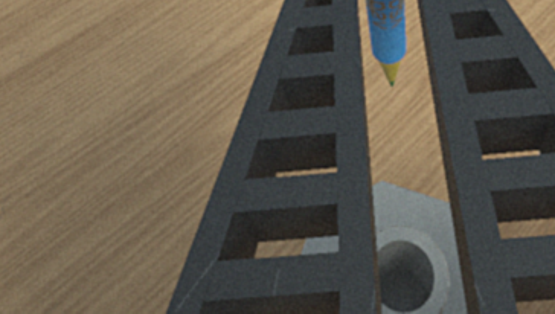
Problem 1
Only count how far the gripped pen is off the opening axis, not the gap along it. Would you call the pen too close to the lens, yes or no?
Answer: No

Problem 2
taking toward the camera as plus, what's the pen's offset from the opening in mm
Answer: -35.6 mm

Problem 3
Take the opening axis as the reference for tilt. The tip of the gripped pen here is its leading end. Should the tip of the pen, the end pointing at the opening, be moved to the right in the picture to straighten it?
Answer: No

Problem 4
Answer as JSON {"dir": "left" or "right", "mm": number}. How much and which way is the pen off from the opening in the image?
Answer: {"dir": "left", "mm": 4.4}

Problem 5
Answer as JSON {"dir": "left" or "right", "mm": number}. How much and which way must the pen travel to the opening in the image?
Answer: {"dir": "right", "mm": 4.4}

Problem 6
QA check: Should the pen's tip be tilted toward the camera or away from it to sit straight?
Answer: The tip should be tilted 3° toward the camera.

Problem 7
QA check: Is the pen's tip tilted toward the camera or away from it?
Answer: The tip is tilted 3° away from the camera.

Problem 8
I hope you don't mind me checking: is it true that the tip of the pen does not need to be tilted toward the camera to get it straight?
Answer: No
